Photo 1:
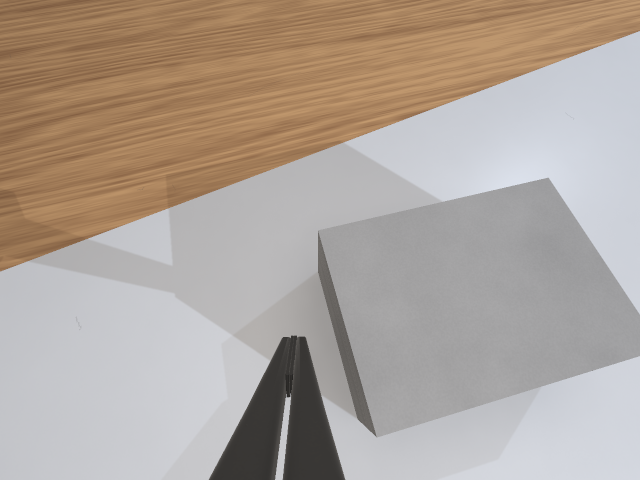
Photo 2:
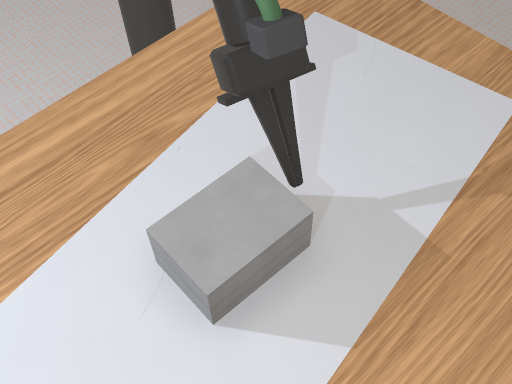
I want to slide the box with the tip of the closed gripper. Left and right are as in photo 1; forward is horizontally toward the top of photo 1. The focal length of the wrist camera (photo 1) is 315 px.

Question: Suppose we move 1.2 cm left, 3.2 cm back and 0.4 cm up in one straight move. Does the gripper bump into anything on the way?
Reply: No.

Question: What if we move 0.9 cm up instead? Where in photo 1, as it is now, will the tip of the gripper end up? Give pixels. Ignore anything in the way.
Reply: (293, 342)

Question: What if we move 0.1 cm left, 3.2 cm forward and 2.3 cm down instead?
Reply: (297, 288)

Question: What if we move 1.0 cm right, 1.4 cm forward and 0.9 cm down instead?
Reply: (317, 318)

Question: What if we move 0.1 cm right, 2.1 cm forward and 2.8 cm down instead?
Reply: (299, 310)

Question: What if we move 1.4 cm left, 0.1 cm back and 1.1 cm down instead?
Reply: (266, 348)

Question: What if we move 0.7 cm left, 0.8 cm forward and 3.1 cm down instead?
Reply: (285, 334)

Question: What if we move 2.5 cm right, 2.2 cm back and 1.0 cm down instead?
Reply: (348, 397)
